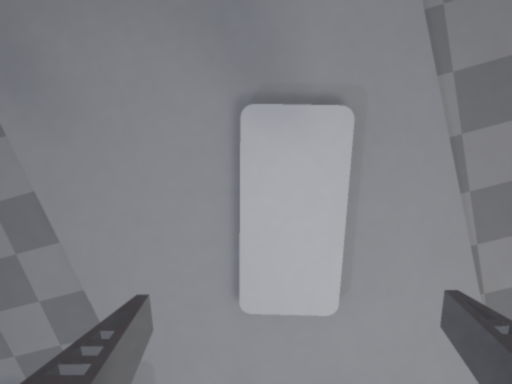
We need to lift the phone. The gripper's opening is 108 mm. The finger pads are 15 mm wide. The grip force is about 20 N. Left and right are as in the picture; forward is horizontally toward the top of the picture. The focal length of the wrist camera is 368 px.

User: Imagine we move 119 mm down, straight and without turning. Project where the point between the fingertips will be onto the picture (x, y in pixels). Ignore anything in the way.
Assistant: (280, 210)

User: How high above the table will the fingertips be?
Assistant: -10 mm

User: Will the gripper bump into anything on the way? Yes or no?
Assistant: Yes
